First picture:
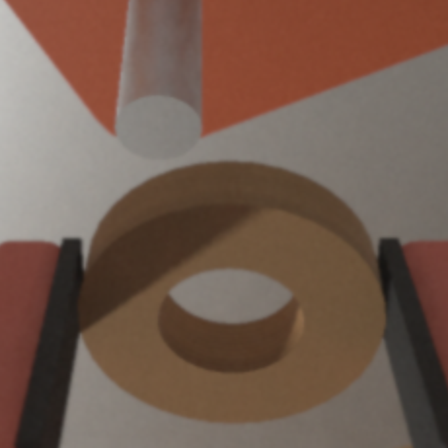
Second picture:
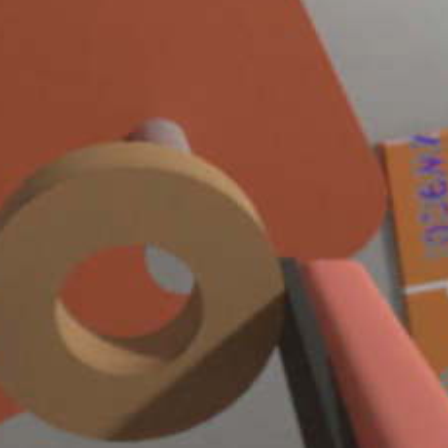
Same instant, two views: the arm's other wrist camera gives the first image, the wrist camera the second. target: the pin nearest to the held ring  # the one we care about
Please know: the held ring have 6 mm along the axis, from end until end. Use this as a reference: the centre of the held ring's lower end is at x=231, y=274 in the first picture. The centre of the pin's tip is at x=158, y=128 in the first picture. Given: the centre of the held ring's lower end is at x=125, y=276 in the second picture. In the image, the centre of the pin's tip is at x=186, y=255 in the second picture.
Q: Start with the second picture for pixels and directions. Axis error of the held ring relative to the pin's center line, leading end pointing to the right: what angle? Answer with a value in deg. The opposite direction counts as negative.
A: -1

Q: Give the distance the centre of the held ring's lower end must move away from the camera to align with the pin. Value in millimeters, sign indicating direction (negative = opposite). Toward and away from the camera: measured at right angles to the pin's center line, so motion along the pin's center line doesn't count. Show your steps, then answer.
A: The second picture: leading end at x=125, y=276, pin at x=186, y=255
The first picture: leading end at x=231, y=274, pin at x=158, y=128
Let g be the gap along the axis, d the offset away from the second picture's camera, and s the offset to the right in the second picture
s ≈ -6.9 mm
In the second picture it looks 0.6 mm out along the axis: 0.38 g + 0.92 d + 0.08 s = 0.6
In the first picture it looks 14.2 mm out along the axis: 0.67 g - 0.72 d + 0.18 s = 14.2
Solving: g = 16.9 mm, d = -5.7 mm
Answer: 5.7

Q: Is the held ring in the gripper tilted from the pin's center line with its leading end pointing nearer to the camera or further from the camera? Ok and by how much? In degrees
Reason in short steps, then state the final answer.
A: Leading end at x=125, y=276
10 mm back along its center line: x=132, y=333
If it were straight, that would be at x=128, y=321
The difference has a component of 12.9 px further from the camera
At about 10.51 px/mm, that's 12.9 / 10.51 = 1.2 mm
Its tail end leans asin(1.2 / 10) = 7° that way, so its leading end points nearer to the camera
Answer: Nearer, 7°

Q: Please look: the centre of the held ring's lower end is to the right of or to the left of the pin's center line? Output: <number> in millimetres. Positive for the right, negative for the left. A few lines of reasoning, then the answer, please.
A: Leading end at x=125, y=276, pin at x=186, y=255
Gap along the axis ≈ 16.9 mm
Pushed straight on, it lands at x=121, y=219
Its miss has a component of 58.5 px to the left
Scale that way ≈ 8.47 px/mm
Offset = 58.5 / 8.47 = 6.9 mm
Answer: -6.9
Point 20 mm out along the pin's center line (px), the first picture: x=150, y=270
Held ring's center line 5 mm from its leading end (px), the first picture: x=230, y=311
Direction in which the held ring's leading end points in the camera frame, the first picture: [0.04, -0.51, 0.86]
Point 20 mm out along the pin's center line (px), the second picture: x=206, y=331
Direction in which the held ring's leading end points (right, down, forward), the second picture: [-0.04, -0.30, 0.95]
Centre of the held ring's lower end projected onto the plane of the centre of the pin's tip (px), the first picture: x=227, y=157
